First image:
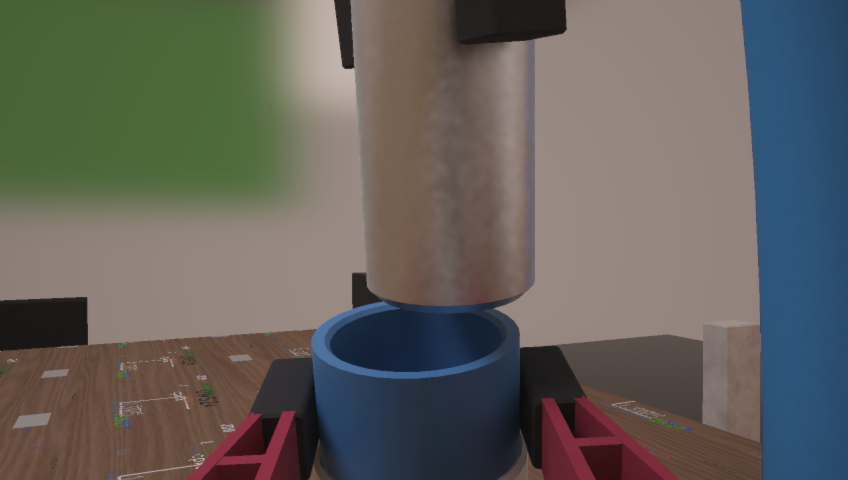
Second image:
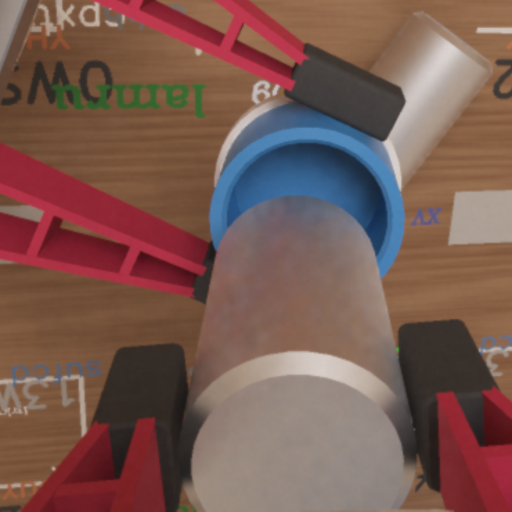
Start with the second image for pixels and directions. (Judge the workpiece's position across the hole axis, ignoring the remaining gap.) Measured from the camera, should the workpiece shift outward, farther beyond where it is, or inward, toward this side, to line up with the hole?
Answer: Inward

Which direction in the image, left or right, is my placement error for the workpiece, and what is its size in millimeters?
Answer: Left, 1.9 mm

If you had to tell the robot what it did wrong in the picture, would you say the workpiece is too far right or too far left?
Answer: I'd say it's too far left.

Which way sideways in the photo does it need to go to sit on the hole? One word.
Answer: right
